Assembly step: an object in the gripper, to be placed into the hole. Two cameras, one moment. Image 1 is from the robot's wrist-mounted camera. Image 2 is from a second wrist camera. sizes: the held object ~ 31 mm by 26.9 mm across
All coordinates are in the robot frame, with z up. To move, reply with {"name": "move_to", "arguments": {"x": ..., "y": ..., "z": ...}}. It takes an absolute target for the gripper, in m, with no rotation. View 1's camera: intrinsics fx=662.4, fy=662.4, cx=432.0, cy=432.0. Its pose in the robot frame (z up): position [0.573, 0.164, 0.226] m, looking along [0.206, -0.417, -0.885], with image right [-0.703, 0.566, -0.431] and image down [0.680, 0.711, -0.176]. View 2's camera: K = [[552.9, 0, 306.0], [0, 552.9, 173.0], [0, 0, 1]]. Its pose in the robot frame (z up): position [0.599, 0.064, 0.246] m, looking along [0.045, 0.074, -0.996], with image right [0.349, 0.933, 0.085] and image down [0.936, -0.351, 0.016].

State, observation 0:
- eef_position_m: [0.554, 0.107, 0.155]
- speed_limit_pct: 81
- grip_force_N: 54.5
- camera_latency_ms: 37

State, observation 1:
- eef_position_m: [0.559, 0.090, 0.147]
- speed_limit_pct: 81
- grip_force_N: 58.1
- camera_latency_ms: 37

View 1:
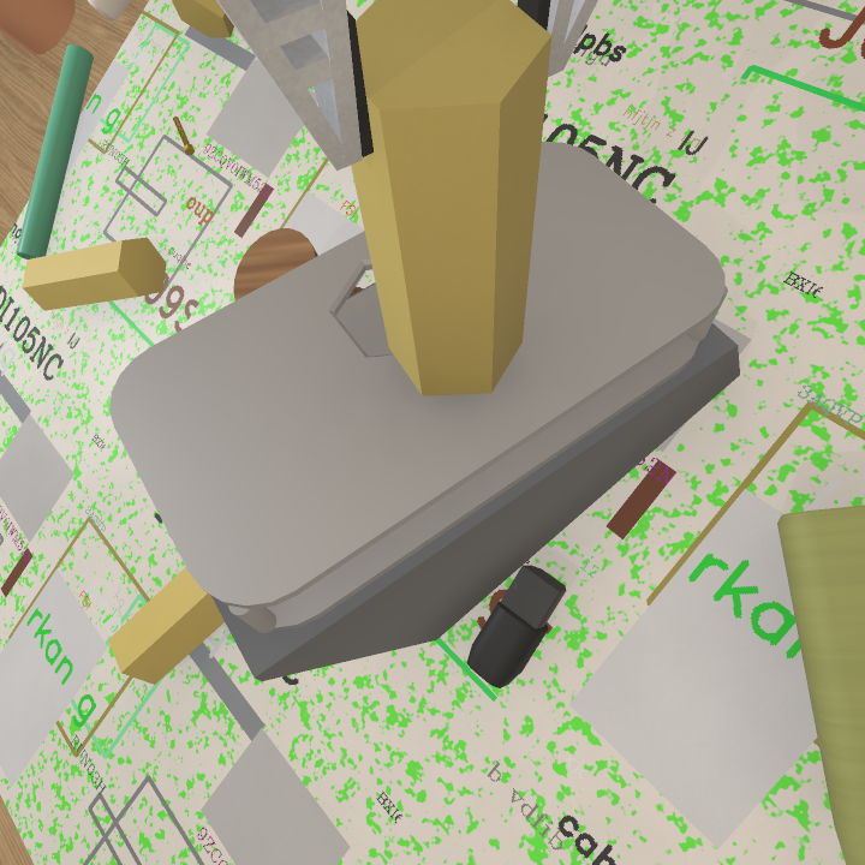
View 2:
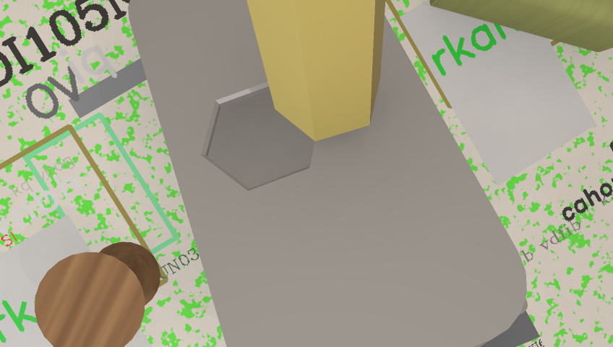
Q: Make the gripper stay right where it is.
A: {"name": "move_to", "arguments": {"x": 0.559, "y": 0.090, "z": 0.147}}
